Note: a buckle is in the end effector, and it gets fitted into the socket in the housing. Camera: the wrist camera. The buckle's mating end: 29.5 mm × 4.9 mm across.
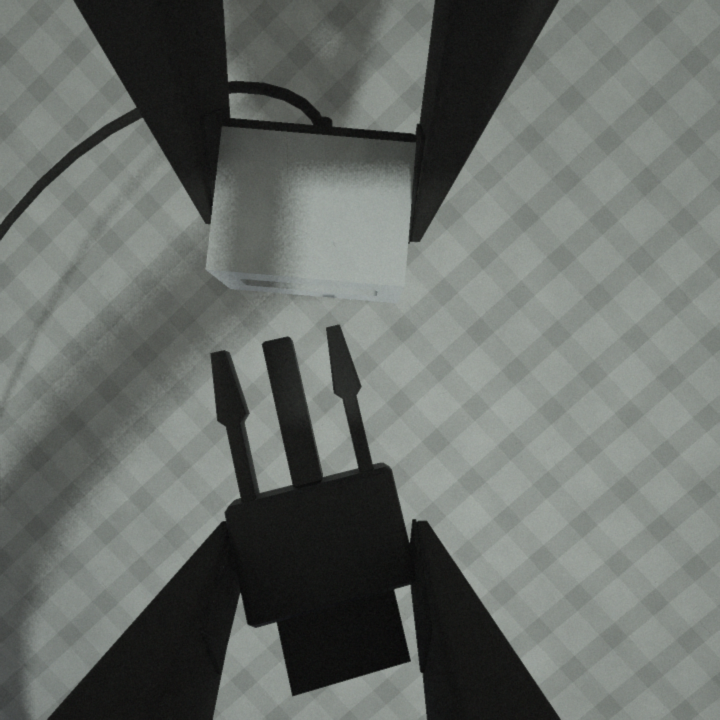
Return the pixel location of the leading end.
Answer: [277, 340]

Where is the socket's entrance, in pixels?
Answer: [309, 287]

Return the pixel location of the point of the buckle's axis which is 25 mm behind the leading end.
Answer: [303, 459]

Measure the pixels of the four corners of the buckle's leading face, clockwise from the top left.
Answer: [209, 353], [340, 324], [339, 328], [216, 355]

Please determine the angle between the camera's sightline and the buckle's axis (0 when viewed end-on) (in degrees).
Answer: 80

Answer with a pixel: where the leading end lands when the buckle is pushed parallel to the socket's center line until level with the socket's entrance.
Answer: [283, 278]

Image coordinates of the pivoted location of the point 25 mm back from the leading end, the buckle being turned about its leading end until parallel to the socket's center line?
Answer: [264, 462]

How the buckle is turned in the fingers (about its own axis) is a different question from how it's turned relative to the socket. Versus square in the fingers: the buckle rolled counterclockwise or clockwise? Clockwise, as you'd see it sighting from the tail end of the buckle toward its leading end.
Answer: Clockwise

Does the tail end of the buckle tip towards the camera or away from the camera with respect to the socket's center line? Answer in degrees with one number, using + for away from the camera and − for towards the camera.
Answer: -4

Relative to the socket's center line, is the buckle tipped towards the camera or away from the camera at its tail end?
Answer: Towards

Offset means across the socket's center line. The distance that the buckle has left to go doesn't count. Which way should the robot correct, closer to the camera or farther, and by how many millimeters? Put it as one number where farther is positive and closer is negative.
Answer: +5.5 mm

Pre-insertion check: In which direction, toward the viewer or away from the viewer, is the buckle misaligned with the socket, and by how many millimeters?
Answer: Toward the viewer, 5.5 mm

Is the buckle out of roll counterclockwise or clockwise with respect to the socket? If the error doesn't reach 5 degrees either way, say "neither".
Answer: neither

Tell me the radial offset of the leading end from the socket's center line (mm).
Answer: 8.0
